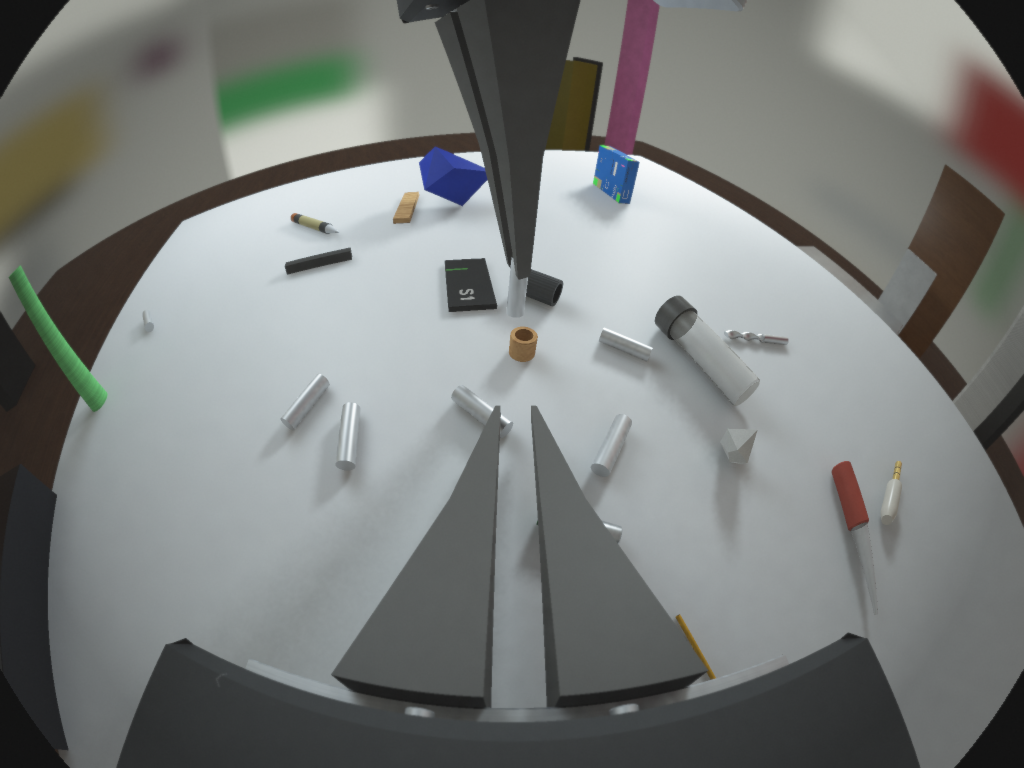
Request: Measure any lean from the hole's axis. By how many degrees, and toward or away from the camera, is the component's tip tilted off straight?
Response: 7.5 degrees, toward the camera.
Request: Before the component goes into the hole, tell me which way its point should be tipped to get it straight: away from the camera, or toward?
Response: Away
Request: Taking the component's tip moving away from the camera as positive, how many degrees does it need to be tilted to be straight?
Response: 7.5°
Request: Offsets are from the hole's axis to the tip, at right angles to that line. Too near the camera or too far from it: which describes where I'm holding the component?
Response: Too far from it.
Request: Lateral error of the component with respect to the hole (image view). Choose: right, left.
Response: Left
